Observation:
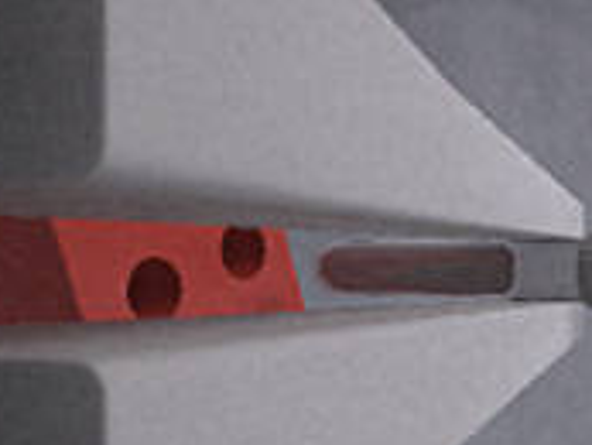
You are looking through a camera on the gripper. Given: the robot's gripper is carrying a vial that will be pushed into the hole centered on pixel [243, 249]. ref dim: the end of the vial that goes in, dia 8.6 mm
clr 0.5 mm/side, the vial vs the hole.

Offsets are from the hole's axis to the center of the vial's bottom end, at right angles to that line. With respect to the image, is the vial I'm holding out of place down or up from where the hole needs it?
down
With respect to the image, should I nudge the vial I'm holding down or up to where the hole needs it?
up
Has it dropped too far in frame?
Yes
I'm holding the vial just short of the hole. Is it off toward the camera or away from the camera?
It's off away from the camera.
